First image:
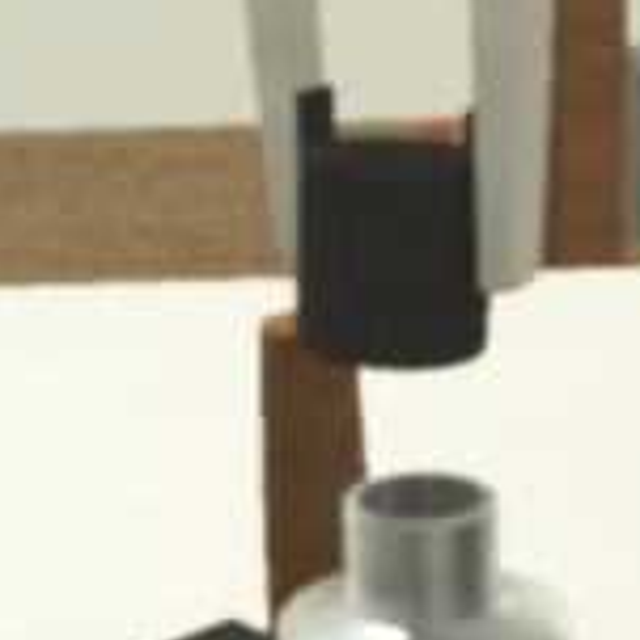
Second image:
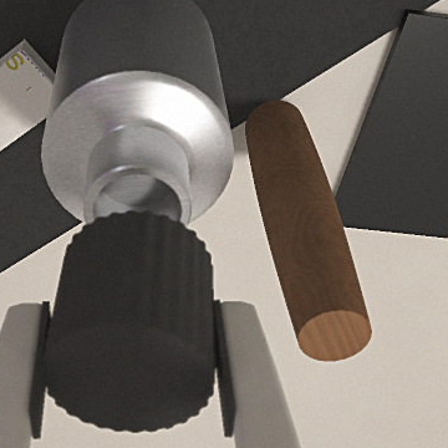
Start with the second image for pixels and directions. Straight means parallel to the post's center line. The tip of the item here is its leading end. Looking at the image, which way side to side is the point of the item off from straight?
Right
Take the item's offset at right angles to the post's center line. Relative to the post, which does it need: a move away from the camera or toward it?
away
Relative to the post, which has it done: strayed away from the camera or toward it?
toward
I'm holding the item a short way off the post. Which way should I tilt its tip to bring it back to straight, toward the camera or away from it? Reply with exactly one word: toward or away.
away
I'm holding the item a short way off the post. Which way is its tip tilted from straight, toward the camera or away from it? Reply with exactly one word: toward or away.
toward
